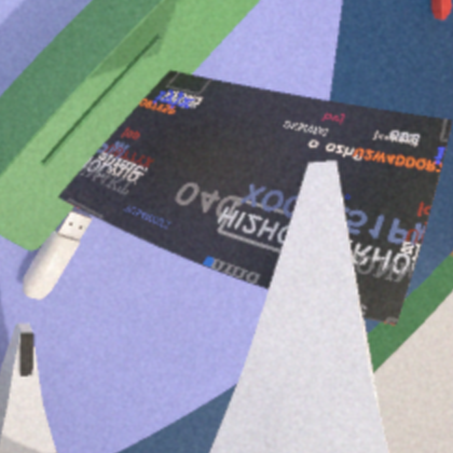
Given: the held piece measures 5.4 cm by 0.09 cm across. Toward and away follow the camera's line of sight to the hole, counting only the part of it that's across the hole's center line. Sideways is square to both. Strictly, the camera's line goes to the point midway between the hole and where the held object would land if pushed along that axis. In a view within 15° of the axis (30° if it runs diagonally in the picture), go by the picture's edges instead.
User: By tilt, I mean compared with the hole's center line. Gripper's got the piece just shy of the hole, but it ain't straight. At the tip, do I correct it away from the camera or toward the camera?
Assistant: Away
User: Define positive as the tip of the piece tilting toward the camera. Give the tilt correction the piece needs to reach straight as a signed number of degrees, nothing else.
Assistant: -7
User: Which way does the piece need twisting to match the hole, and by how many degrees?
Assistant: Counterclockwise, 17°
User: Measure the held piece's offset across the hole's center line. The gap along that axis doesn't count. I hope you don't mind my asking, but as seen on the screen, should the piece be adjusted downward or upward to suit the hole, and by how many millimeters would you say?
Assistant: Upward, 2.1 mm
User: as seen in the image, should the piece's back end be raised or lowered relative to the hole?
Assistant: it should be lowered.
